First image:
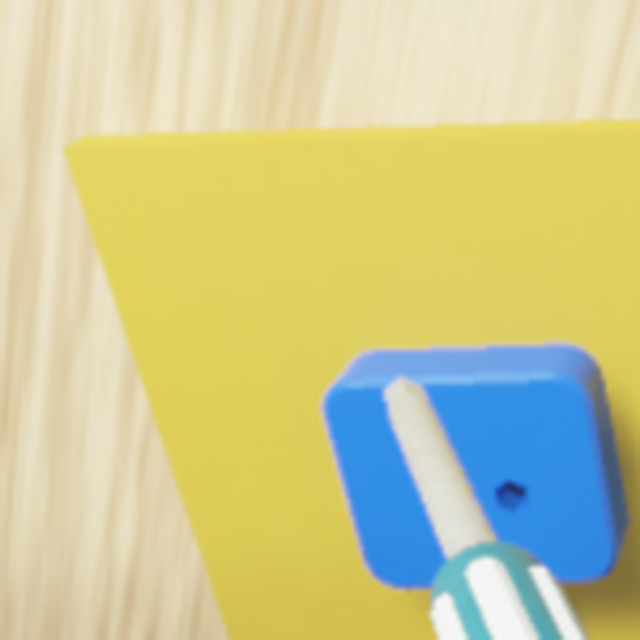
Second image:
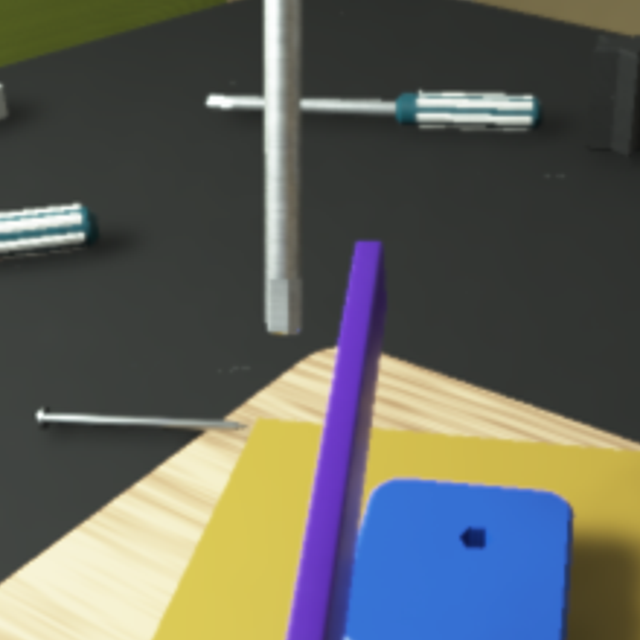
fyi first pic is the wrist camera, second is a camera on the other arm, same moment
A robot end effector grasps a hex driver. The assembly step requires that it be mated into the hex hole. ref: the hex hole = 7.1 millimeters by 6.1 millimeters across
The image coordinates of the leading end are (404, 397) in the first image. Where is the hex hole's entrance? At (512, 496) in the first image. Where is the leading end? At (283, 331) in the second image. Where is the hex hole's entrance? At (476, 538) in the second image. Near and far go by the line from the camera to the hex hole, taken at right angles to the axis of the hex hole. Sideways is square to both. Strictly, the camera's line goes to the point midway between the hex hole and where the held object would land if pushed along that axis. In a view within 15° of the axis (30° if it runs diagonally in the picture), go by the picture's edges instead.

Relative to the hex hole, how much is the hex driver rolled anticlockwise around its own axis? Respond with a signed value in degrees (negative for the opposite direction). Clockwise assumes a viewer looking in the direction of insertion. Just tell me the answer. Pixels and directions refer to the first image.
-1
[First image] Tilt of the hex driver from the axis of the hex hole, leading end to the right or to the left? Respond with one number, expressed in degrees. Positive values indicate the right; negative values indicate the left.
-15
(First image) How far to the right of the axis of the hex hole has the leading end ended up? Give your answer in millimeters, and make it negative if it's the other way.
-22.6
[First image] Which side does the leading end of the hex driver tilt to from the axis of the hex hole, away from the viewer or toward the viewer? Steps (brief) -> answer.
Leading end at (404, 397)
50 mm back along its center line: (451, 501)
If it were straight, that would be at (309, 532)
The difference has a component of 83.1 px toward the viewer
At about 6.64 px/mm, that's 83.1 / 6.64 = 12.5 mm
Its back end leans asin(12.5 / 50) = 14° that way, so its leading end points away from the viewer
So: Away
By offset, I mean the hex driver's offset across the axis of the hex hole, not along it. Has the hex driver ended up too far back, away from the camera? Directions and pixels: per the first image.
No
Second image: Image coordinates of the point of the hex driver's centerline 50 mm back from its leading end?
(283, 52)
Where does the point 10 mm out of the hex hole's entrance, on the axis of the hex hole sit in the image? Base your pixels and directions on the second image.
(477, 499)
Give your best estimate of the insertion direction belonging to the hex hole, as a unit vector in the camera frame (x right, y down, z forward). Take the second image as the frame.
[-0.03, 0.87, 0.49]
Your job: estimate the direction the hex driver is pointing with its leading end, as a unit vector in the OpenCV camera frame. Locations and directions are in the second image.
[-0.03, 0.99, 0.15]
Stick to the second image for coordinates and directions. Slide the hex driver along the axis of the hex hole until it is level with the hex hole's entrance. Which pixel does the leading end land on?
(297, 523)
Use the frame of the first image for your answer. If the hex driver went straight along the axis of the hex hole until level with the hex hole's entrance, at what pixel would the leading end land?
(468, 307)
